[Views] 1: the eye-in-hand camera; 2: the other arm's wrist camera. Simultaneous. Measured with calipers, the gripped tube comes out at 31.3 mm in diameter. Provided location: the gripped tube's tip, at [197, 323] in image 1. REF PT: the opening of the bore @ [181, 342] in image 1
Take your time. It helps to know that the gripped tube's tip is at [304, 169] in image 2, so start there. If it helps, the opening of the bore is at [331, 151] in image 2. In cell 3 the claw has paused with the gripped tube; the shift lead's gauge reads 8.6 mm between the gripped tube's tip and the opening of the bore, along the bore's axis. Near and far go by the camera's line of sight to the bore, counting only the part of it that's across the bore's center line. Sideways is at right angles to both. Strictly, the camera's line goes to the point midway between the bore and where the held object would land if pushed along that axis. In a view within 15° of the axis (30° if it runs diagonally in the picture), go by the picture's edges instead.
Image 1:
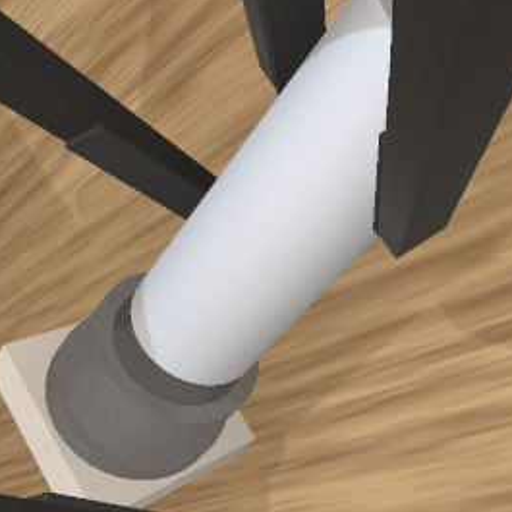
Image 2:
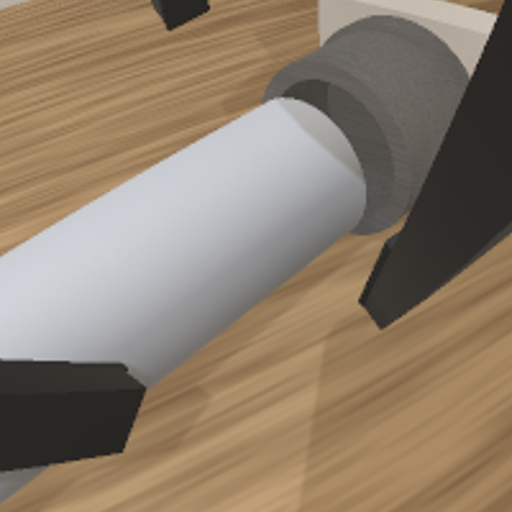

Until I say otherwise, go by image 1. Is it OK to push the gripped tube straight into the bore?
Yes. It's lined up and straight, so guide it straight in.
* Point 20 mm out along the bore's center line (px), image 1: [220, 296]
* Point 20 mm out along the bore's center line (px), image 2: [266, 194]
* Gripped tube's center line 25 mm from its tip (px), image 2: [215, 228]
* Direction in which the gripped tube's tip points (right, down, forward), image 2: [0.63, -0.46, 0.63]
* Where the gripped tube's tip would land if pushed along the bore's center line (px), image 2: [330, 151]
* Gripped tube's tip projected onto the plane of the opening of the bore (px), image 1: [181, 342]
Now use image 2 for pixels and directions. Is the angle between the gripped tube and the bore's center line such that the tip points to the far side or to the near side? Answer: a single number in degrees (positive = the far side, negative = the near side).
0
